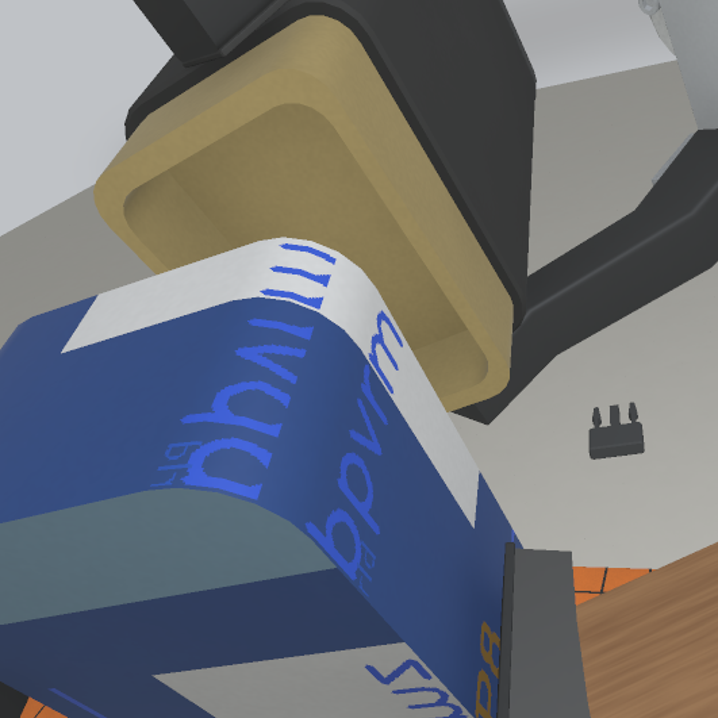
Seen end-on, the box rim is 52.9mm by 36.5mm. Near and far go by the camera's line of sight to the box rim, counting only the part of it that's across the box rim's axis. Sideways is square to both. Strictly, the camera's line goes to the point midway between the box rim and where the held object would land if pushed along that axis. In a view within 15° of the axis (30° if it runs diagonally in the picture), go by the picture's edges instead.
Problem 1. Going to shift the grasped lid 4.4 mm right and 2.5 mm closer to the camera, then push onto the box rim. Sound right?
Not yet. That move goes the wrong way. Roll the grasped lid 7° counterclockwise, as seen from its tail end. Shift the grasped lid 4.4 mm left and 2.5 mm closer to the camera. Then push it straight on.
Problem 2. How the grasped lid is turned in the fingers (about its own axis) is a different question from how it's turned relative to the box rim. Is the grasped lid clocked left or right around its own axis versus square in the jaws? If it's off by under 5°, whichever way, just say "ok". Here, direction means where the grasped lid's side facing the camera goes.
left
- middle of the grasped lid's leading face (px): [304, 475]
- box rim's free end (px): [320, 298]
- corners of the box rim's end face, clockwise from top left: [74, 191], [305, 49], [522, 387], [329, 452]
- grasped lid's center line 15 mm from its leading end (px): [273, 583]
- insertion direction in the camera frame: [0.06, -0.77, 0.64]
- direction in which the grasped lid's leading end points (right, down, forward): [0.06, -0.76, 0.64]
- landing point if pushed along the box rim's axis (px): [347, 323]
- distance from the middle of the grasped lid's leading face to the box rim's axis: 5.1 mm
